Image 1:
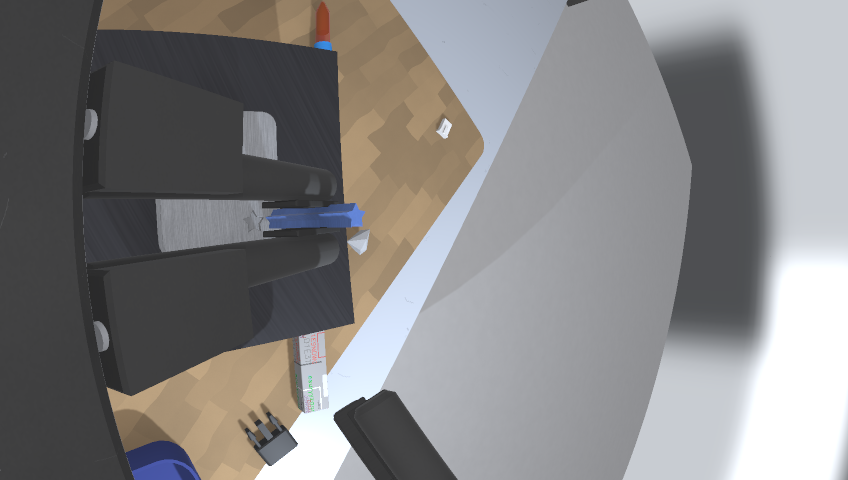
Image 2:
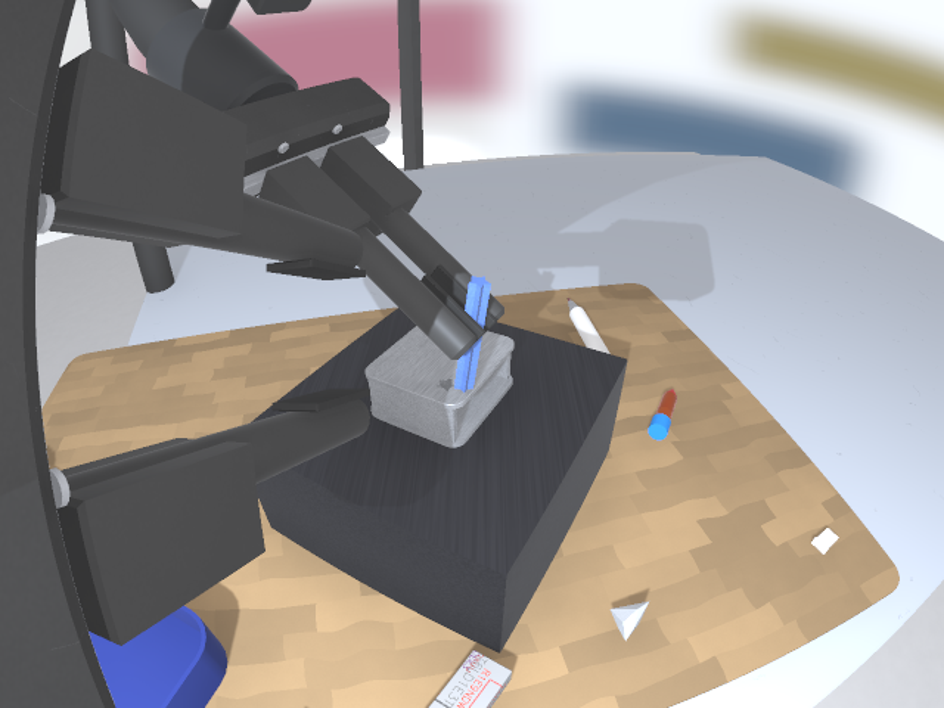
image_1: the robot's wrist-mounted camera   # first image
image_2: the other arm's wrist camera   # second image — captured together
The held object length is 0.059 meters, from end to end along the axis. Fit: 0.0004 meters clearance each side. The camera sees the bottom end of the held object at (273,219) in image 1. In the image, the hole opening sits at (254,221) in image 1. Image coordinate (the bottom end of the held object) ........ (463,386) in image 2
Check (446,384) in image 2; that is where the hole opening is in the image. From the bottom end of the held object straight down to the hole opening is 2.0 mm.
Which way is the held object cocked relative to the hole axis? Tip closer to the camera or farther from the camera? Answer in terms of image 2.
Farther
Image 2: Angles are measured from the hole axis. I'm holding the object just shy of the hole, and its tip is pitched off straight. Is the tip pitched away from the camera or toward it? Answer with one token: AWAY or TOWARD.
AWAY
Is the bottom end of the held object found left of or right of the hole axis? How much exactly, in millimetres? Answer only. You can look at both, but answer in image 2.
8.0 mm right
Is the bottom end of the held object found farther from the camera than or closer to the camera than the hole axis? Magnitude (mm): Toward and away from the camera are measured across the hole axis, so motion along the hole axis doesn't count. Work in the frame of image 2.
4.7 mm closer
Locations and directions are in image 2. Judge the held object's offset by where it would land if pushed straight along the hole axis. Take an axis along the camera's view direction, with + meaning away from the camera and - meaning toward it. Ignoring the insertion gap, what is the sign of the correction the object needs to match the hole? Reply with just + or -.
+
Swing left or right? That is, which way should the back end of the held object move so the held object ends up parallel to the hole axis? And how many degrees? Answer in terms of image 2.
7° left
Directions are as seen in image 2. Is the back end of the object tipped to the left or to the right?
right
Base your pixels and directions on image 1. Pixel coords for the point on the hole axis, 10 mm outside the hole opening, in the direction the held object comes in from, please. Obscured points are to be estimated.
(260,220)
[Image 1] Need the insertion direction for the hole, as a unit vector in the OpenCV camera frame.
[-0.66, 0.00, 0.75]
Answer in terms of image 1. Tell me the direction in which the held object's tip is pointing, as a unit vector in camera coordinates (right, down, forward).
[-0.78, -0.01, 0.63]
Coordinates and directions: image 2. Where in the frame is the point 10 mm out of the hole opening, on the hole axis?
(445,367)
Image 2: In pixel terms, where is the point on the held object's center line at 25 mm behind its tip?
(469,345)
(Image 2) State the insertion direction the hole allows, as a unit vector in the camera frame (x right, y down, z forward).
[0.00, 0.82, 0.58]
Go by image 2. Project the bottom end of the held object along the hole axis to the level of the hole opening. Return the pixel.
(463,389)
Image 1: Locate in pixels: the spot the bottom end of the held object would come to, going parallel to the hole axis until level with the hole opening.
(272,219)
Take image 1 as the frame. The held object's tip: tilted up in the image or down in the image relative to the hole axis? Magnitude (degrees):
3° up
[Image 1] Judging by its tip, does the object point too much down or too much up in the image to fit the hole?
up
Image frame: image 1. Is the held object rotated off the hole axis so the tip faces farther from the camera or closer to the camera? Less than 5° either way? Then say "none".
Closer
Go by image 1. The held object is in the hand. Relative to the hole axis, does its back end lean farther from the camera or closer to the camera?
Farther
